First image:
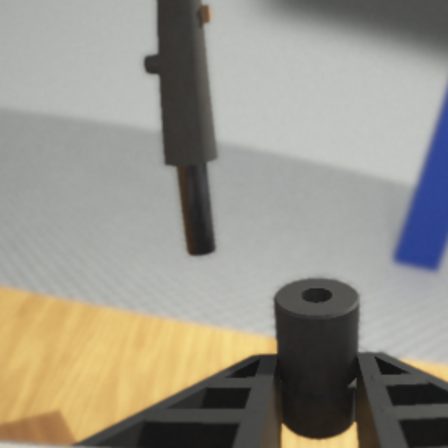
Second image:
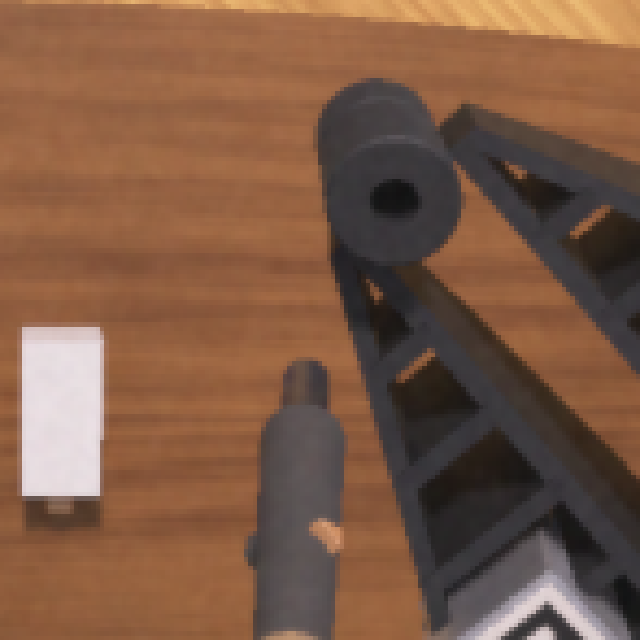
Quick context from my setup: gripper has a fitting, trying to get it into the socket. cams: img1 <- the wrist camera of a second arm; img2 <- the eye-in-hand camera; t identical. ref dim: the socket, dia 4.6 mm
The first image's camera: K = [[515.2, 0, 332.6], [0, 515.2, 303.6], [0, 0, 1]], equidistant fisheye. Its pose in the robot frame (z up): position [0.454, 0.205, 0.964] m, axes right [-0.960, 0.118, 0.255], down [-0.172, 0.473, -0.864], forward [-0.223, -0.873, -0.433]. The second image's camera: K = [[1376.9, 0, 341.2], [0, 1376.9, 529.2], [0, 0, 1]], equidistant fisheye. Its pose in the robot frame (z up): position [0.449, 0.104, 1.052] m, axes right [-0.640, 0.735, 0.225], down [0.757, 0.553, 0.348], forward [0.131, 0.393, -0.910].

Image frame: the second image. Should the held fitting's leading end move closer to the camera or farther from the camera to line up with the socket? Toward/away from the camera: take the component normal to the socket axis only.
Closer

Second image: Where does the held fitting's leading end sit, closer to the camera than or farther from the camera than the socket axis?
Farther

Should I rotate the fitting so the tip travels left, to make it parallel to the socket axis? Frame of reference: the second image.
Yes

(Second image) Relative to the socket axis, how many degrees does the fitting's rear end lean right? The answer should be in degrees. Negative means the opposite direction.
-3

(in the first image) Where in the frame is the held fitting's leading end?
x=201, y=251

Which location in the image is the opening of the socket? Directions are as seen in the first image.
x=316, y=295

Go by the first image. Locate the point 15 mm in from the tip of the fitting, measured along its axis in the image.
x=188, y=138

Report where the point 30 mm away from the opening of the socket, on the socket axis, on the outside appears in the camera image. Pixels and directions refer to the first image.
x=314, y=81

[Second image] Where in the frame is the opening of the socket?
x=394, y=203

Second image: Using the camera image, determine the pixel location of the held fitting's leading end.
x=306, y=378

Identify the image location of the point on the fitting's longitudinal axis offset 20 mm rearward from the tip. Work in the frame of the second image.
x=300, y=490

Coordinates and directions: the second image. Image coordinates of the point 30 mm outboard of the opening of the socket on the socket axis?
x=432, y=337

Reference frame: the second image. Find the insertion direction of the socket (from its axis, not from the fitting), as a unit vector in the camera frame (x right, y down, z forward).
[-0.05, -0.53, 0.85]

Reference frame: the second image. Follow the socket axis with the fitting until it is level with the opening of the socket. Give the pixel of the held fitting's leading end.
x=303, y=337

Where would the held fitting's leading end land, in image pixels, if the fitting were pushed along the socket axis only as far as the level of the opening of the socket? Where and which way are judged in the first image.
x=208, y=310
